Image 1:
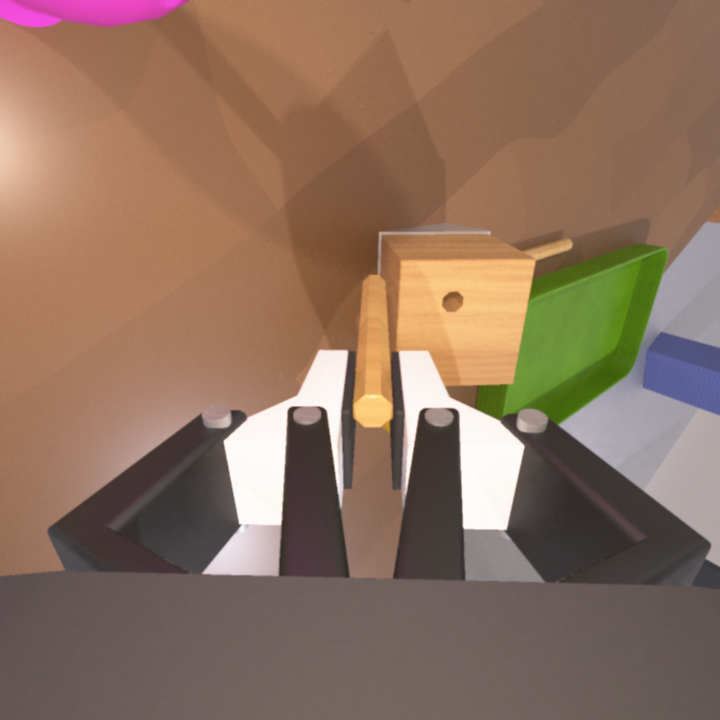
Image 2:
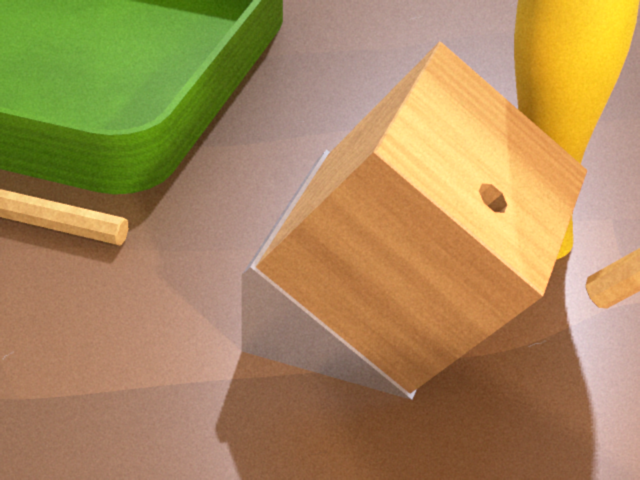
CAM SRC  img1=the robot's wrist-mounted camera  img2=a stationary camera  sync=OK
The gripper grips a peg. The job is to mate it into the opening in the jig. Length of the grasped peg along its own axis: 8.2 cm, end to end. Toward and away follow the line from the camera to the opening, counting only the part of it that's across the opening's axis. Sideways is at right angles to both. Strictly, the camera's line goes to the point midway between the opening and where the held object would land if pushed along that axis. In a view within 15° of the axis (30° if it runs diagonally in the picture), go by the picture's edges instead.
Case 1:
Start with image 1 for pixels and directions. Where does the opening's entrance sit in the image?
[452, 302]

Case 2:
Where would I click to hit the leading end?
[374, 285]

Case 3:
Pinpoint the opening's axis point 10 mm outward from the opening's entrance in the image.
[460, 310]

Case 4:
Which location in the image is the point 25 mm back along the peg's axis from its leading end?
[373, 310]

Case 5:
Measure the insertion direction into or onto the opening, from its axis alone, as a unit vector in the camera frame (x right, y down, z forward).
[-0.10, -0.44, 0.89]

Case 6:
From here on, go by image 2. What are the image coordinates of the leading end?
[595, 293]

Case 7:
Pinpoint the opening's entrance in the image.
[493, 197]

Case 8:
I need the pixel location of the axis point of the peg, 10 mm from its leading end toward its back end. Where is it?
[629, 275]

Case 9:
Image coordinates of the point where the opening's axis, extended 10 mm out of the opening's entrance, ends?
[520, 175]

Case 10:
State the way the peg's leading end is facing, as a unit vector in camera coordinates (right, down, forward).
[-0.65, 0.45, 0.61]

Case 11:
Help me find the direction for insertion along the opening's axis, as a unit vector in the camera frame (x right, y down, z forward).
[-0.55, 0.51, 0.66]

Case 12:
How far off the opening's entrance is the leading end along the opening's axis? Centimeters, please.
0.43 cm

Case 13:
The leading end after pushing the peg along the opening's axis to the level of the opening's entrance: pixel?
[583, 302]

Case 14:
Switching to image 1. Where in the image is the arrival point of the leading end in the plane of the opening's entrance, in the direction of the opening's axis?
[372, 282]

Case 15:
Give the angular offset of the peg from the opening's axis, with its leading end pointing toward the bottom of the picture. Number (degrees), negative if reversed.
-2

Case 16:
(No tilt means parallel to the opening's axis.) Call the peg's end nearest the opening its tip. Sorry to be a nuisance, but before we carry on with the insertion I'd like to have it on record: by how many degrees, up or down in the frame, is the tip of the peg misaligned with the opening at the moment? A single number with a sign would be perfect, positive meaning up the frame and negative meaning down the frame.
+2°

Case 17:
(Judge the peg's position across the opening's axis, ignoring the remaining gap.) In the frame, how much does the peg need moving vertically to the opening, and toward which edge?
8.9 mm, toward the bottom edge

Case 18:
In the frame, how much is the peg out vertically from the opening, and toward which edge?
8.9 mm, toward the top edge

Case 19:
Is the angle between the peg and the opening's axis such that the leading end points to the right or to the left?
right

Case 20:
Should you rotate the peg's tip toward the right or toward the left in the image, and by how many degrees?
Toward the left, 7°
